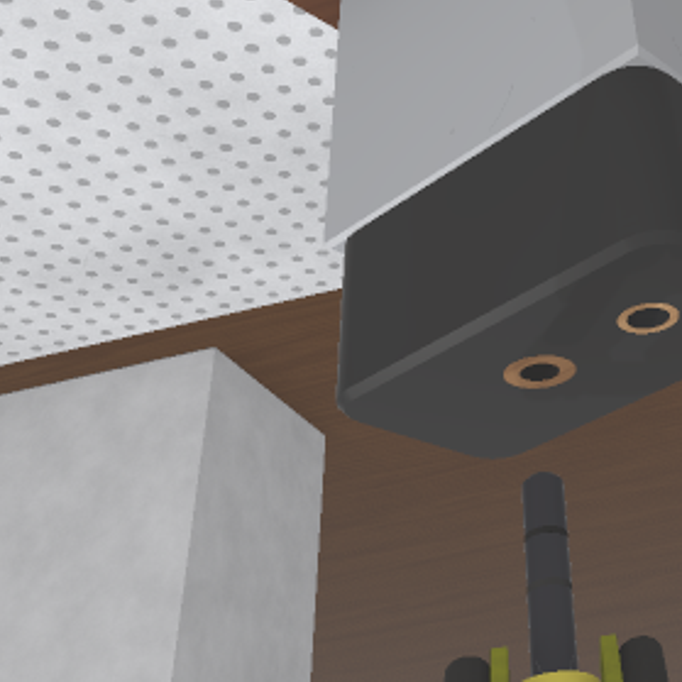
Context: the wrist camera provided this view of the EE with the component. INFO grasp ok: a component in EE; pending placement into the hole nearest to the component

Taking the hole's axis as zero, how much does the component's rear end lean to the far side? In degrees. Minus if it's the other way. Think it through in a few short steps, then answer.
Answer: If it were straight, the component would be seen about 70° from end-on
It's seen about 61° from end-on
Its rear end leans 70 - 61 = 9° to the near side, so its tip points to the far side
So: -9
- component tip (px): x=542, y=479
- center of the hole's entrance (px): x=539, y=372
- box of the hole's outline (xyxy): [519, 362, 559, 381]
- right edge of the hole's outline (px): x=560, y=370
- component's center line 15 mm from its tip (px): x=548, y=576
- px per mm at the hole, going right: 6.2
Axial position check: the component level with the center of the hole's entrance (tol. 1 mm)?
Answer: no
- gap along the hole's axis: 17.4 mm
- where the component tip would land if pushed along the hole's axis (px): x=535, y=372
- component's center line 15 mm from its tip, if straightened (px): x=548, y=582
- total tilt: 8°
